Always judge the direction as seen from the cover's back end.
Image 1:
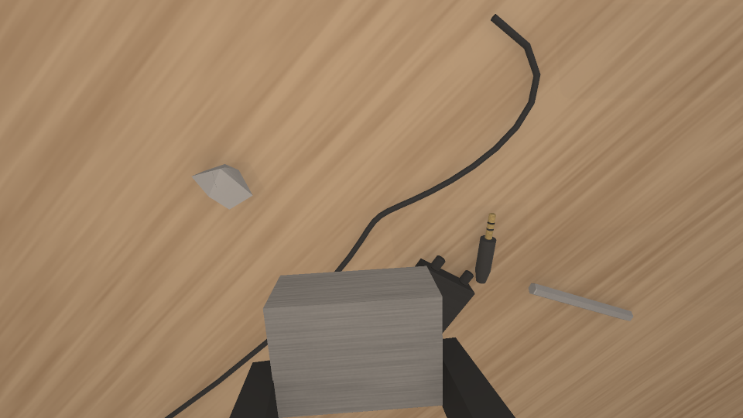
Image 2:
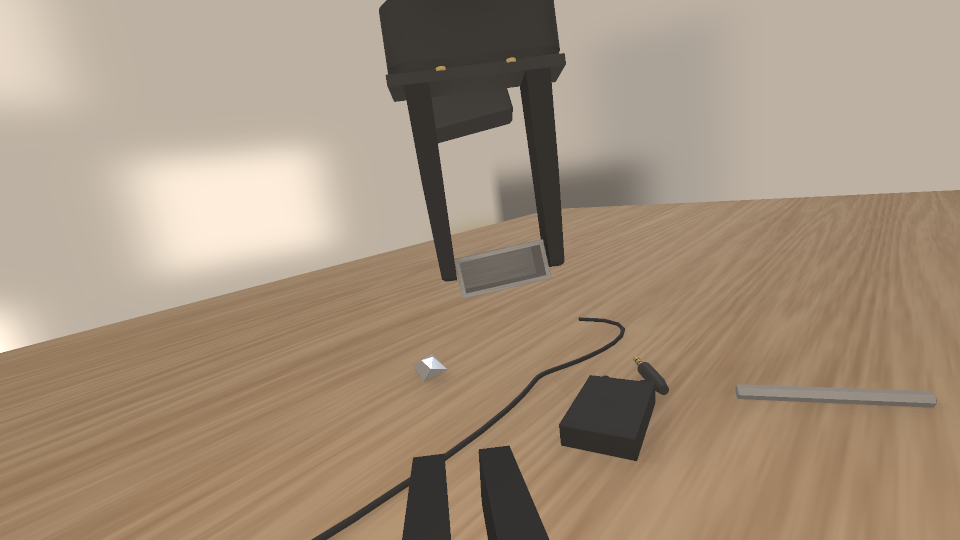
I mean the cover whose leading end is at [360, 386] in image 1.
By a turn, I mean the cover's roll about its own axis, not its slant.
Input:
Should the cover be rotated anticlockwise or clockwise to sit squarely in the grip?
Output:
Anticlockwise
